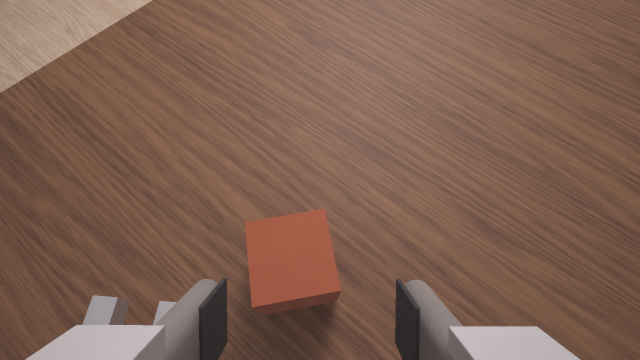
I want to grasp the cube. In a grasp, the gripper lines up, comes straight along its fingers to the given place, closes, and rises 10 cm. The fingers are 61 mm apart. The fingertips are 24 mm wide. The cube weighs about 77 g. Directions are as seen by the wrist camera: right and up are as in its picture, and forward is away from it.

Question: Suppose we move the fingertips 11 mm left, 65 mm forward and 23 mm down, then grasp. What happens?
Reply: It's held firmly, and lifts cleanly.
